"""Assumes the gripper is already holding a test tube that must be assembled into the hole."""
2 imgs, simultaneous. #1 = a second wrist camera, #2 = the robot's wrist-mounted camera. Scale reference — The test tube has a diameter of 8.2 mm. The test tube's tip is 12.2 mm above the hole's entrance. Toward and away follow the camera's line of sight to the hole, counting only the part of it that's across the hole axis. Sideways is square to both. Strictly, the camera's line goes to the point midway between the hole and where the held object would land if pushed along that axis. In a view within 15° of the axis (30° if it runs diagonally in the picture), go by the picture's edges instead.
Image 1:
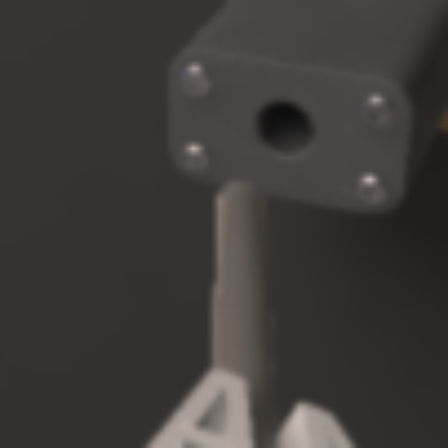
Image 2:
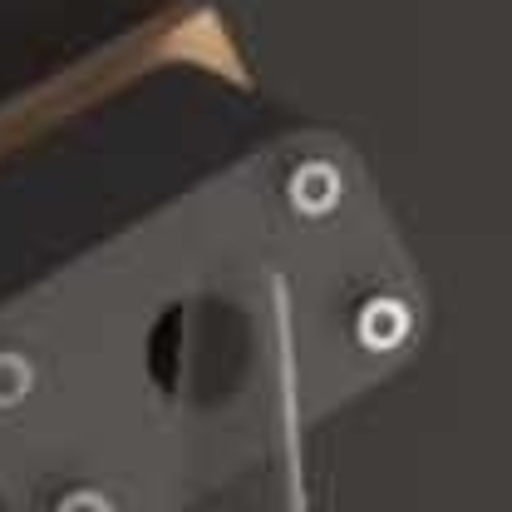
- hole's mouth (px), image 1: (284, 130)
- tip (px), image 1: (241, 200)
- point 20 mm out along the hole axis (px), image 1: (247, 184)
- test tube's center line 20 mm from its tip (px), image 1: (243, 267)
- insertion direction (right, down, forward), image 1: [0.33, -0.51, 0.79]
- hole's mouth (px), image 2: (200, 350)
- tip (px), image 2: (235, 296)
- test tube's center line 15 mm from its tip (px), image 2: (235, 388)
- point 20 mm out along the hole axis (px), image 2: (274, 435)
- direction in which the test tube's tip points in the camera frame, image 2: [0.03, -0.23, 0.97]
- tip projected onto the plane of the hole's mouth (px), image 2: (192, 256)
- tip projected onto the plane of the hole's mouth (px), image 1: (264, 167)

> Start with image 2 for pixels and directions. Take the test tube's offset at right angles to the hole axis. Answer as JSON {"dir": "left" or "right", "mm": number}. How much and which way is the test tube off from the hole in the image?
{"dir": "left", "mm": 0.7}

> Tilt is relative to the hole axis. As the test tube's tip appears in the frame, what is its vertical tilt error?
Tip tilted up

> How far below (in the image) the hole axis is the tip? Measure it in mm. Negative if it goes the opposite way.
-8.5

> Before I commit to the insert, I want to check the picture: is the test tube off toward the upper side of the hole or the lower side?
It's off toward the upper side in the picture.

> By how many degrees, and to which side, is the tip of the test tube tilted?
17.6° to the right

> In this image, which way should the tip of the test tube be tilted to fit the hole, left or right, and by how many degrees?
Left, 17.6 degrees
